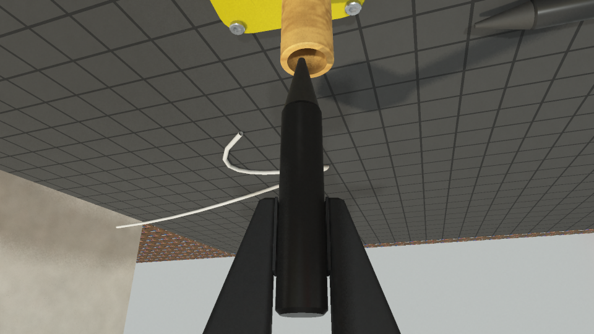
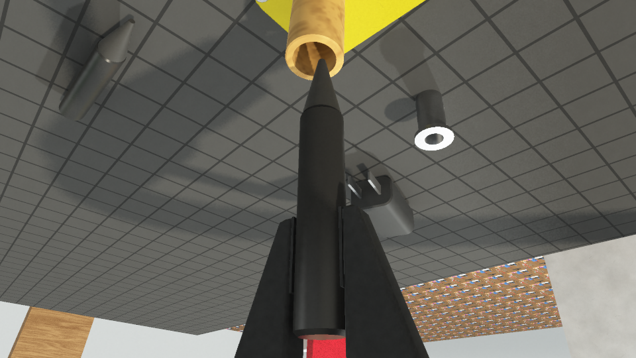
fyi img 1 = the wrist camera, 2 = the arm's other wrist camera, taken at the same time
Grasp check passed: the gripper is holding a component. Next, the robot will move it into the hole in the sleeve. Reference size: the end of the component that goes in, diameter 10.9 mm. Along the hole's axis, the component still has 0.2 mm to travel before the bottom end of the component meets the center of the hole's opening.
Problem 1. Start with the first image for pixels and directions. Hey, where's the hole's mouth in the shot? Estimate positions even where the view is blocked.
(307, 62)
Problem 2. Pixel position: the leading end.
(301, 59)
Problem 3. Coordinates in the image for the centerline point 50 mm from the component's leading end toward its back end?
(301, 207)
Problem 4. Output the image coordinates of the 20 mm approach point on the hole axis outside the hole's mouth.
(307, 115)
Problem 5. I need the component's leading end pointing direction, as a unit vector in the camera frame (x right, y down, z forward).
[0.00, -0.88, 0.48]
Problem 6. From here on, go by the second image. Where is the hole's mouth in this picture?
(314, 59)
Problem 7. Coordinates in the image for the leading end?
(321, 61)
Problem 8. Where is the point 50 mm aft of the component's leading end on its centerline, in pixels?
(321, 220)
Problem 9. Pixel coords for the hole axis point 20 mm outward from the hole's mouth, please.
(310, 111)
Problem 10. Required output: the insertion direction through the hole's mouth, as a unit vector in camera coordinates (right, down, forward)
[0.04, -0.84, 0.53]
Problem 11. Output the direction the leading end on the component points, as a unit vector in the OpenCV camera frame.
[0.00, -0.88, 0.48]
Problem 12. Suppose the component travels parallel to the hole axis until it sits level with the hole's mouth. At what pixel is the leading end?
(321, 60)
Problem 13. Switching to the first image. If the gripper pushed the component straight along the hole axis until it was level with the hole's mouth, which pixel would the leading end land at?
(301, 59)
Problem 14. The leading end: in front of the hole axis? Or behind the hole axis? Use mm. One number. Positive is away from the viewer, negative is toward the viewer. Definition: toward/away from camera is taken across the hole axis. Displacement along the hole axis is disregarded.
-1.4
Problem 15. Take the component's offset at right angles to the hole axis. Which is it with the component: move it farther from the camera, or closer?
Move it farther from the camera, 1.4 mm.
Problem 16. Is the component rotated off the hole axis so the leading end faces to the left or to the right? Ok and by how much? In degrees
right, 0.2°
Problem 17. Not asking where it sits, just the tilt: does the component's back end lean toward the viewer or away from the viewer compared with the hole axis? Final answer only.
toward
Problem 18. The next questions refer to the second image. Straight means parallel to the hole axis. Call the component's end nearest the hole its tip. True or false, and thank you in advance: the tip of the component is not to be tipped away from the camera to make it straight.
False
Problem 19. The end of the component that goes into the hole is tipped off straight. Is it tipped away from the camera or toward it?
toward
